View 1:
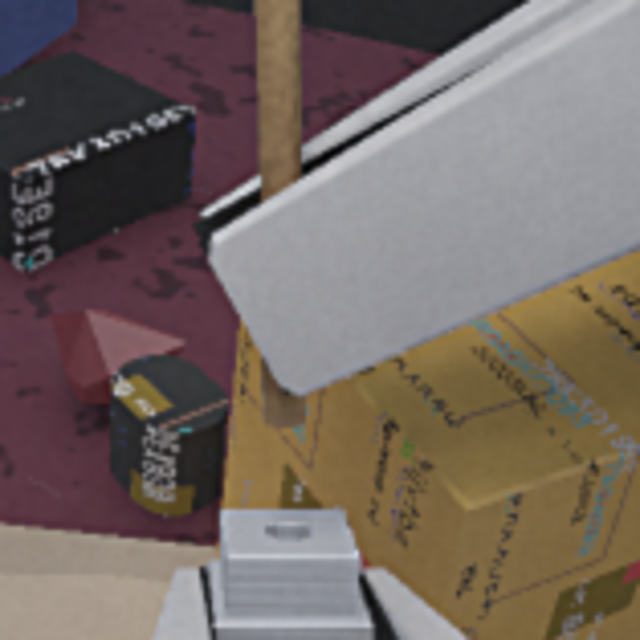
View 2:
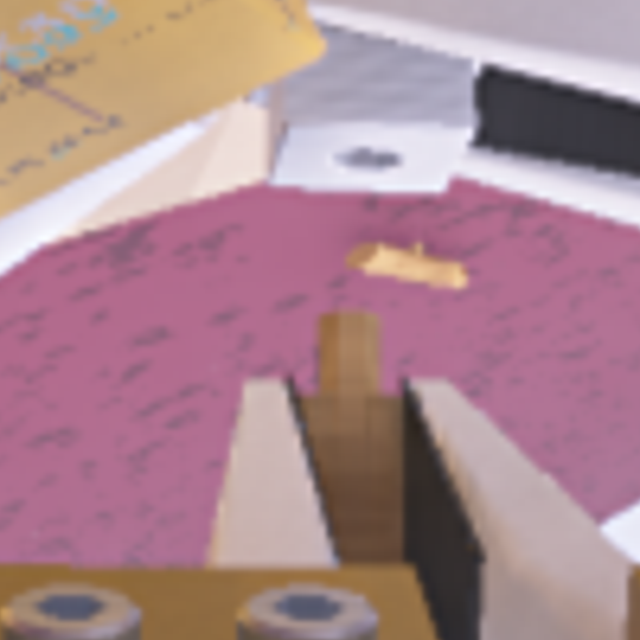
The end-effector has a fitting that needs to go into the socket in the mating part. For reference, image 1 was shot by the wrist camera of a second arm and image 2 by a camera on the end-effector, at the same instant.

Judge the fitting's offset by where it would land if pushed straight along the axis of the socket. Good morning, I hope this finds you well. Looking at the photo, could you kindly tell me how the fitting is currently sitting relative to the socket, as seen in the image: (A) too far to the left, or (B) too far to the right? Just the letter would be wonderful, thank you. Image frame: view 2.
A
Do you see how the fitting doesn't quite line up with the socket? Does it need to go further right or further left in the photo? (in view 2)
It needs to go further right.
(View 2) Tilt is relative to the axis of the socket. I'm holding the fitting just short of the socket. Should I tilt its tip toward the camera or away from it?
Away from the camera.
